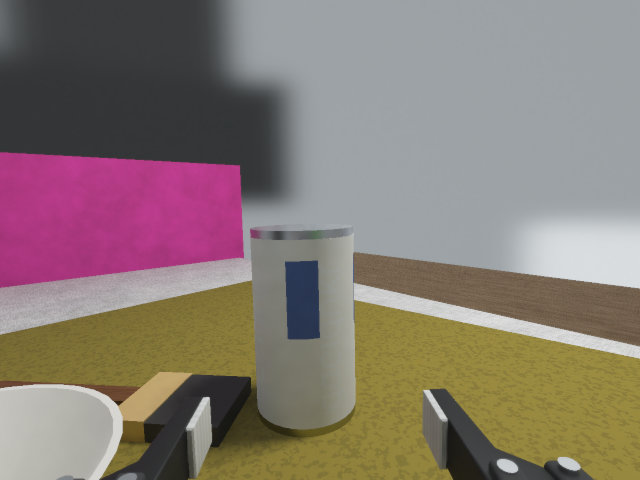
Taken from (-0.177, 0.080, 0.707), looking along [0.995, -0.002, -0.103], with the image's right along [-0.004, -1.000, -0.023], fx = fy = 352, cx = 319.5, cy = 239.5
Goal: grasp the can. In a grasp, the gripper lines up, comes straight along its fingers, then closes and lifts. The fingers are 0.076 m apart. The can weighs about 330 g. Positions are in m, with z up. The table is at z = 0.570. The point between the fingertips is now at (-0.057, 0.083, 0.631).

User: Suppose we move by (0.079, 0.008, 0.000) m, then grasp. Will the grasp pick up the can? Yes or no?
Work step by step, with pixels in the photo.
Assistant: Open fingertips: (237, 336) and (368, 332)
Their height above the table: 0.061 m
Way in: clear.
The fingers overlap it by 0.004 m from their tips.
They meet a corner or a slope.
That's too steep for friction to hold.
Answer: No
